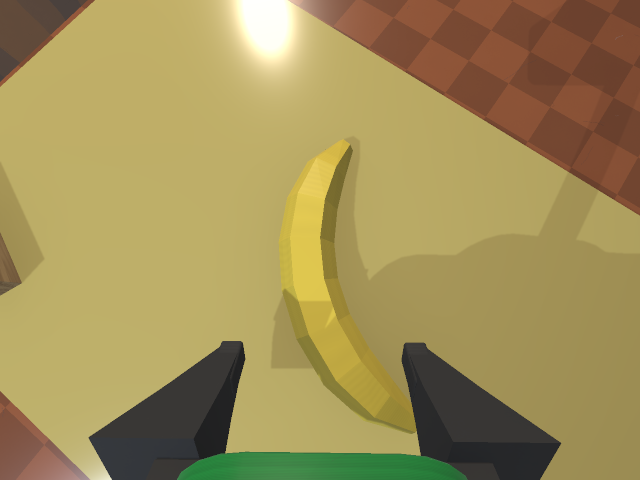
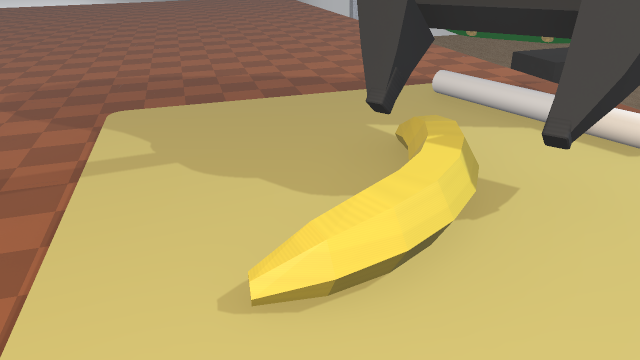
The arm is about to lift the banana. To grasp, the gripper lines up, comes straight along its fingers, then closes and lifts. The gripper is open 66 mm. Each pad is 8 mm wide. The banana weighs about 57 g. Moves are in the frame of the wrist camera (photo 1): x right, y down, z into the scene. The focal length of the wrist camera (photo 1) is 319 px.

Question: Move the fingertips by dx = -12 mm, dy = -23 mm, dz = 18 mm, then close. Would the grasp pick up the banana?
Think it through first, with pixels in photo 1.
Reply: Open fingertips: (227, 288) and (366, 289)
Their height above the table: 14 mm
Way in: clear.
The fingers overlap it by 17 mm from their tips.
Width at the pads: 28 mm
Once gripped, the pads press on it about 20° from head-on.
Weight: about 57 g
Center of mass: (326, 281)
The pads can hold that.
Answer: Yes.
